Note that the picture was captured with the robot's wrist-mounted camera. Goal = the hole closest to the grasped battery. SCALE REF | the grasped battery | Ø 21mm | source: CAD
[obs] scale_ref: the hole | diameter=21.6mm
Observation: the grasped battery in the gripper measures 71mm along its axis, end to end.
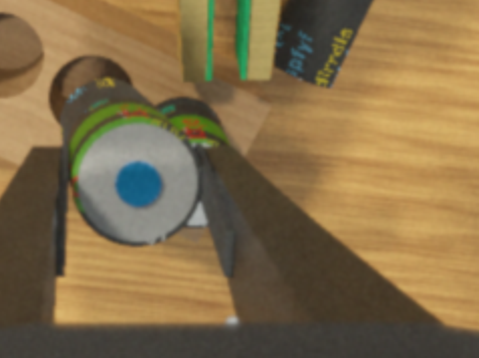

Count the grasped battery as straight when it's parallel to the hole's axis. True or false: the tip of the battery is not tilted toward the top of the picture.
True
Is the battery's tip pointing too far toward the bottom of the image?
Yes
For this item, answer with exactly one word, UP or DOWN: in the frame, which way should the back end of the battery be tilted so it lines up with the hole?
DOWN
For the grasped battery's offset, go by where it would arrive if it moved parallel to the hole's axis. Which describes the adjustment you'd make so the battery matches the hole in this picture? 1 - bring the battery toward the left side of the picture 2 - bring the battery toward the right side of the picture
1
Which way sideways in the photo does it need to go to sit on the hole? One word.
left
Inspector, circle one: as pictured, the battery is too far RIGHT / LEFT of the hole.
Right
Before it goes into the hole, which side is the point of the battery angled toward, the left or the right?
It's angled toward the left.
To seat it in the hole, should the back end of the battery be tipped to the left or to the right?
left
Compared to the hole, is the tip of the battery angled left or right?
Left.
